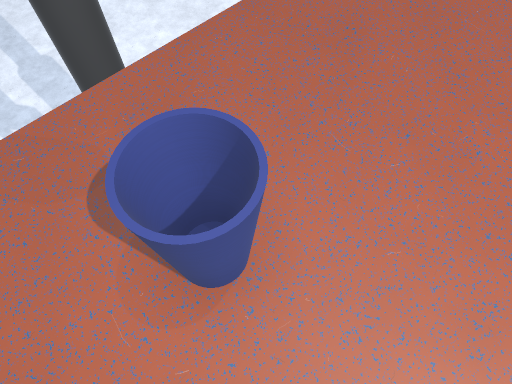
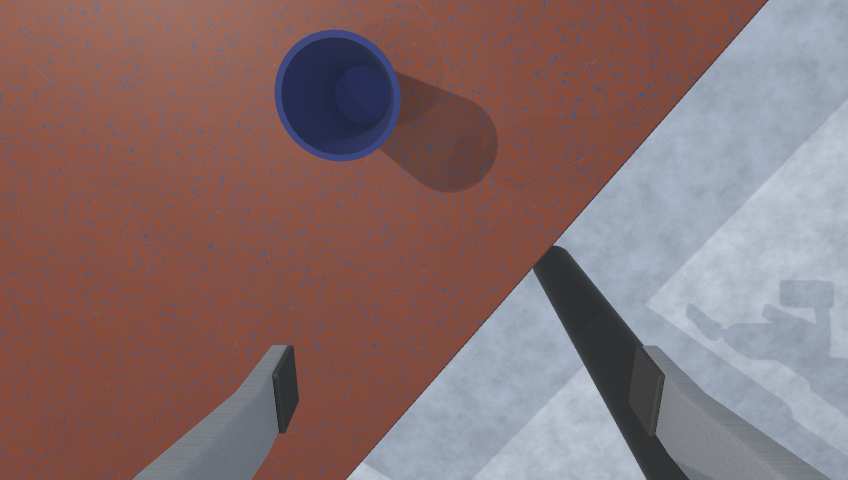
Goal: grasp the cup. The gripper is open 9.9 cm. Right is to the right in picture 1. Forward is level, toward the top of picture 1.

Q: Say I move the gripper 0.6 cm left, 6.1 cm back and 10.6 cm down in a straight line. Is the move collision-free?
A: Yes.
